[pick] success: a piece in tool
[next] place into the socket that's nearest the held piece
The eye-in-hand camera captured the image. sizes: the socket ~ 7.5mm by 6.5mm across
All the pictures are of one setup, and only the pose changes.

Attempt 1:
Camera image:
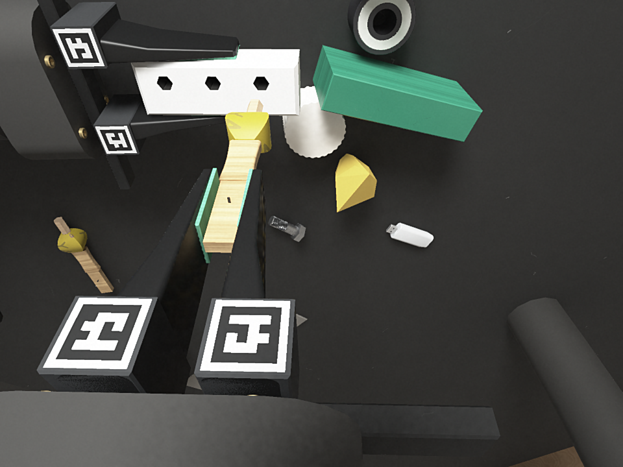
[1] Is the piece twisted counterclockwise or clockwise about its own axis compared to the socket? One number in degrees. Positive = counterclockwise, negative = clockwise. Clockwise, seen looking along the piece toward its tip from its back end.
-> 0

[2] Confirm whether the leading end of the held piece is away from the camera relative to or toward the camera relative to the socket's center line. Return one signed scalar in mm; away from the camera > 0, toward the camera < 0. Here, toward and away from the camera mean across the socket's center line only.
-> 0.0

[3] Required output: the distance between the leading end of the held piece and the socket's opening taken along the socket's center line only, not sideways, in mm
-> 20.0 mm

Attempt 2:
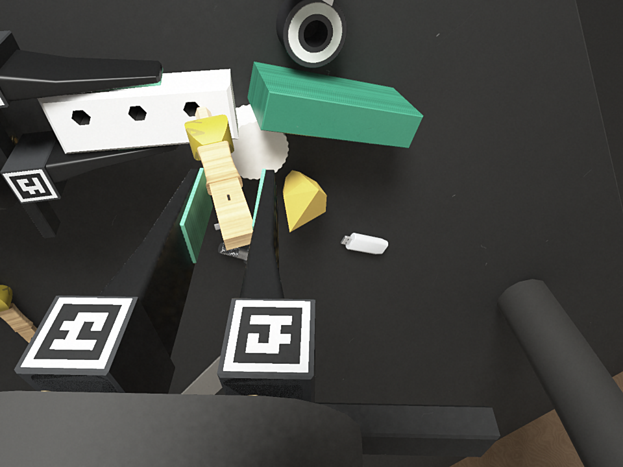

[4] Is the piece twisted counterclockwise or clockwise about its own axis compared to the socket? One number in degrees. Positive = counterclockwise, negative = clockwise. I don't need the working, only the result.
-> 3

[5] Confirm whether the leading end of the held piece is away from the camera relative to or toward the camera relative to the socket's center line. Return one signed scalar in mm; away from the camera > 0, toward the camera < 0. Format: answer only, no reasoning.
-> 0.4

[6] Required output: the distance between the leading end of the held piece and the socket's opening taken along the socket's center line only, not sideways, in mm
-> 0.7 mm
